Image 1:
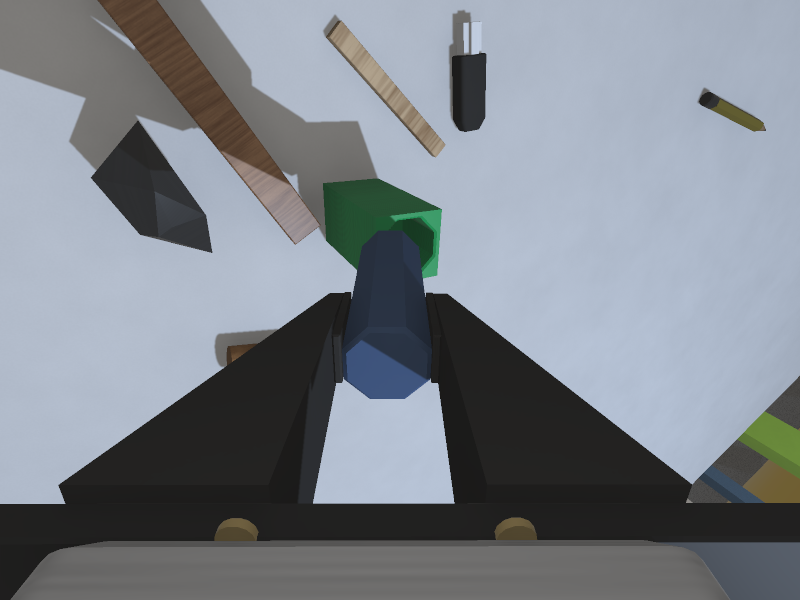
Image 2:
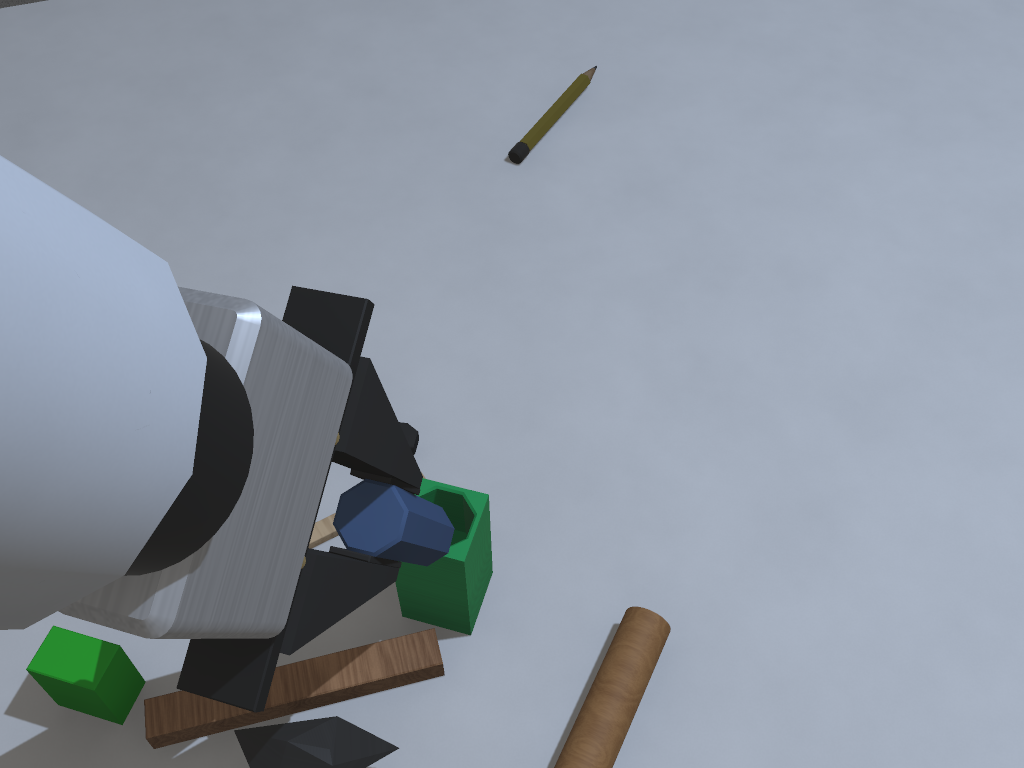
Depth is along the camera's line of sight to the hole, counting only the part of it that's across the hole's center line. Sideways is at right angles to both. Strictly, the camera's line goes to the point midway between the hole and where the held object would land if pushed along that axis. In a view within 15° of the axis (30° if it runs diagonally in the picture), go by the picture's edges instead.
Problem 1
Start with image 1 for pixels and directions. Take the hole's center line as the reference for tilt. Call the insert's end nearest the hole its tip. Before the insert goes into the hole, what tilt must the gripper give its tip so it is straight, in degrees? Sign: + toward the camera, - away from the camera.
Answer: +22°
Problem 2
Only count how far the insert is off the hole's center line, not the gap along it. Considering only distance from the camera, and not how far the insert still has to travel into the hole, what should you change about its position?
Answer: Move it farther from the camera
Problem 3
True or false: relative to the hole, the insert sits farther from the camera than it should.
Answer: False
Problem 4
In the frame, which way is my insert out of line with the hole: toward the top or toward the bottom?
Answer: bottom
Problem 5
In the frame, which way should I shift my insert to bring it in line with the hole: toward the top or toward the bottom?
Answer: top
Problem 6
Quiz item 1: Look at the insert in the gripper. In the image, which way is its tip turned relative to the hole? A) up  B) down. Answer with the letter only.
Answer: A
